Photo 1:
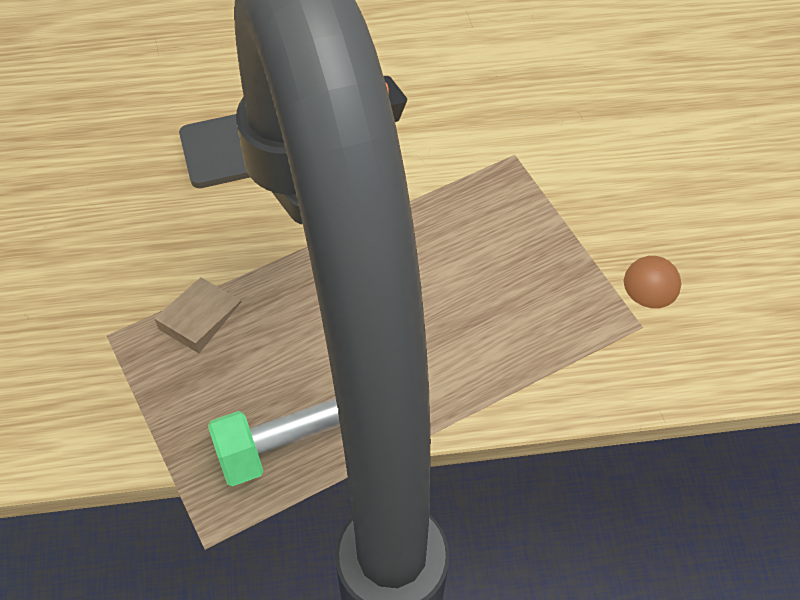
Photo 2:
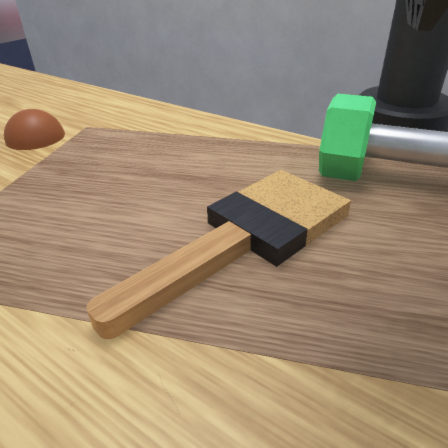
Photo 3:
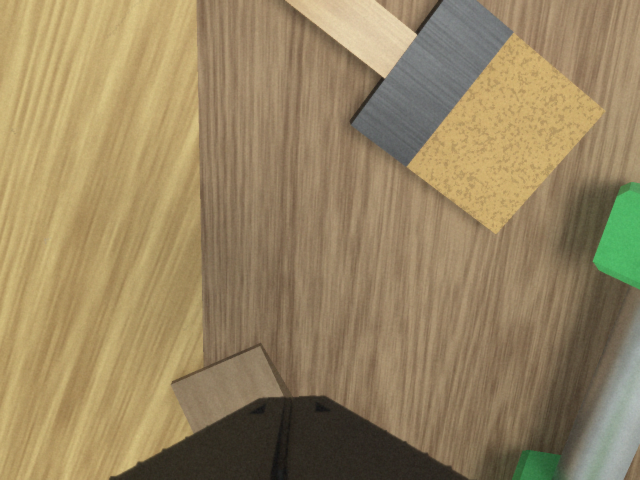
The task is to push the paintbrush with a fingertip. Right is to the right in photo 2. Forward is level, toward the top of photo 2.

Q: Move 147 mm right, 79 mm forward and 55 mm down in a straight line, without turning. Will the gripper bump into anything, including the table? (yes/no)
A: no
